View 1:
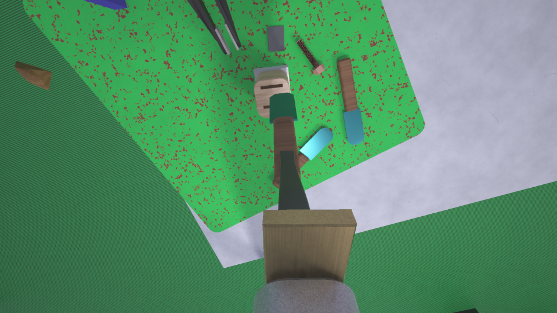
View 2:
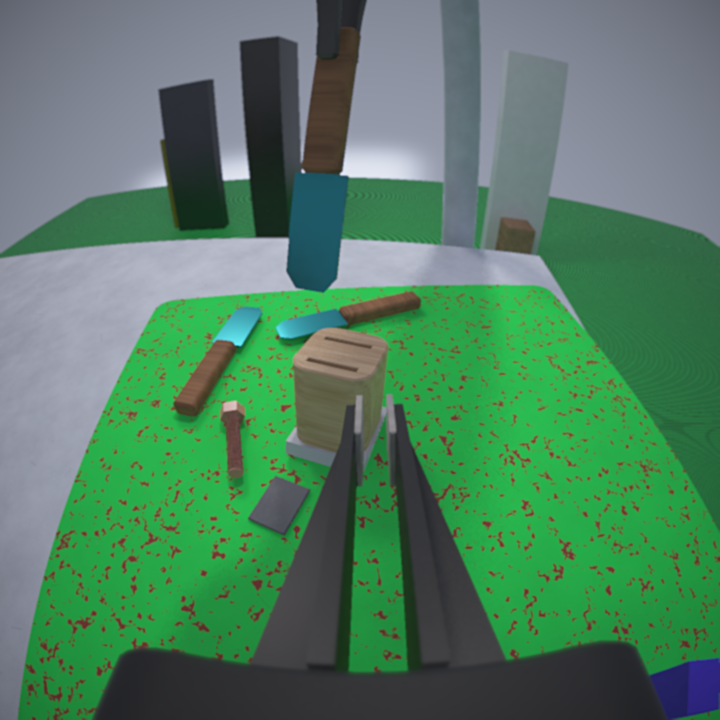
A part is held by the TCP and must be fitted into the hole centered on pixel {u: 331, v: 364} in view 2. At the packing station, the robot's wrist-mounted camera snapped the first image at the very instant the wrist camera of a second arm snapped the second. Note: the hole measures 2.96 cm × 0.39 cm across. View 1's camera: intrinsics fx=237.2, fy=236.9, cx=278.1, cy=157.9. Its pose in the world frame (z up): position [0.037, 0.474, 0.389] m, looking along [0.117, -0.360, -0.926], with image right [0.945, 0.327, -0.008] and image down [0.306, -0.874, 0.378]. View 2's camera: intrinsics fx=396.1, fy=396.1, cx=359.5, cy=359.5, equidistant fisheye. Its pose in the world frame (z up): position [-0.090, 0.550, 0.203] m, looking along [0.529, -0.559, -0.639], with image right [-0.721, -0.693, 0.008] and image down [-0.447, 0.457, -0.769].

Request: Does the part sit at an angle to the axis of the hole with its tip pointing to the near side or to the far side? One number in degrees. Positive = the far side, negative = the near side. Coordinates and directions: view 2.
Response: -10

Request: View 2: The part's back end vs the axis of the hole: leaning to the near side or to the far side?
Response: Far side

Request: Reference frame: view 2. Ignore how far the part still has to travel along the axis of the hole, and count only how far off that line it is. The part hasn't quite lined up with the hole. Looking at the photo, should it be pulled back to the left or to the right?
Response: It should be pulled back to the right.

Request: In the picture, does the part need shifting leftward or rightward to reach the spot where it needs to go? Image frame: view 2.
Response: It needs shifting rightward.

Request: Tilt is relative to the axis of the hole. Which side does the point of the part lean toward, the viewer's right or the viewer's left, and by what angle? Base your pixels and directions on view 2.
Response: The viewer's left, 5°

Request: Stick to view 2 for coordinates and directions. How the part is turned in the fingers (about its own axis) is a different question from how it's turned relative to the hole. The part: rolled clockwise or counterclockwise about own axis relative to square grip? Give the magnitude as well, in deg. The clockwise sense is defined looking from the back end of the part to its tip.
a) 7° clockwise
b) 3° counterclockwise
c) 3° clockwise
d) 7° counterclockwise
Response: d

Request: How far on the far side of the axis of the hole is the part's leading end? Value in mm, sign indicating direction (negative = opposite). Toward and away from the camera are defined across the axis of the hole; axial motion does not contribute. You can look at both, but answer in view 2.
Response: 4
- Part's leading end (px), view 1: (281, 93)
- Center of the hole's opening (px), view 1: (271, 86)
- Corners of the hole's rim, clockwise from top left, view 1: (260, 86), (282, 83), (282, 86), (260, 89)
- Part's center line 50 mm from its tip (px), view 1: (283, 116)
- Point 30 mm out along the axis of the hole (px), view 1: (271, 92)
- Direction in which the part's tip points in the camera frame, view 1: [-0.03, -0.67, 0.75]
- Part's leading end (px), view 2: (309, 290)
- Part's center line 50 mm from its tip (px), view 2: (319, 191)
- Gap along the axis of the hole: 42 mm
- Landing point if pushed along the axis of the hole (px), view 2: (310, 360)
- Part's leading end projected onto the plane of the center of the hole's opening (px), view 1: (280, 84)

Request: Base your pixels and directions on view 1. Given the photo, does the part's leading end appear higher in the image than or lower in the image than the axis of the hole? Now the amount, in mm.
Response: Higher, 2 mm
